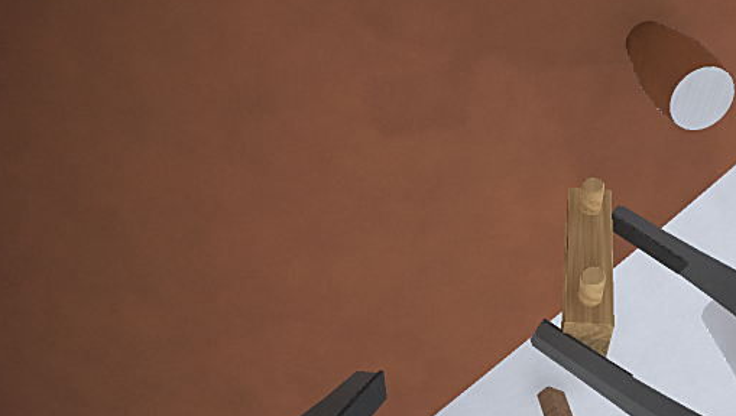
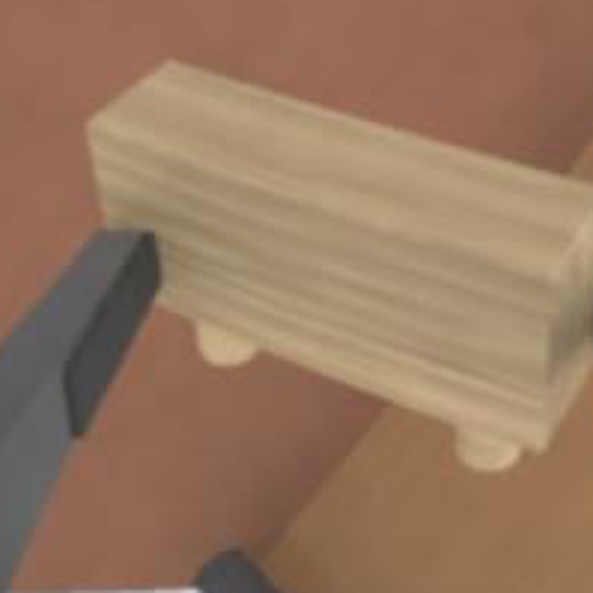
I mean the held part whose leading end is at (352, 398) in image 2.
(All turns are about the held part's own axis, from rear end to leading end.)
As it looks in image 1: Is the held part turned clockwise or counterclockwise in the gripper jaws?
Counterclockwise
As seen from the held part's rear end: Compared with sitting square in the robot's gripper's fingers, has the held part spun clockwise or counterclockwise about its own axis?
Clockwise
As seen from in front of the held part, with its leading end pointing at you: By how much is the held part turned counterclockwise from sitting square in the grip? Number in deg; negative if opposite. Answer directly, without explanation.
26
